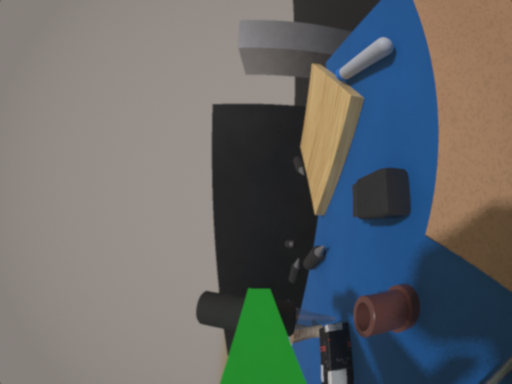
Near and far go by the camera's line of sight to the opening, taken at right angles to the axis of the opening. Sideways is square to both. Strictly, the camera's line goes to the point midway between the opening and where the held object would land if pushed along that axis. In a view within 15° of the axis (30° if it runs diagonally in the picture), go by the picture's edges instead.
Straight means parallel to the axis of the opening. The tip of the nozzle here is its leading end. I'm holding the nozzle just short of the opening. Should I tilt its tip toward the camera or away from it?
Away from the camera.
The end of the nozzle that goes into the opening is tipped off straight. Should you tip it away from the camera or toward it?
away
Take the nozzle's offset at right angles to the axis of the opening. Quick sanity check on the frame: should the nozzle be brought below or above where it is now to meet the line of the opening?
Below
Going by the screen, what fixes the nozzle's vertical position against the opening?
Bring it lower
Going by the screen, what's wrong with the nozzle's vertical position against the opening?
It's high
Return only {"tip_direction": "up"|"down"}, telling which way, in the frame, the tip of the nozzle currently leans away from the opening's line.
{"tip_direction": "down"}
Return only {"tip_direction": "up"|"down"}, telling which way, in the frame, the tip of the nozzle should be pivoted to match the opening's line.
{"tip_direction": "up"}
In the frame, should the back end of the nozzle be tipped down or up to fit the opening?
down
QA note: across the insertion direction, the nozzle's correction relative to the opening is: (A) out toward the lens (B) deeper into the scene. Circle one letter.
A
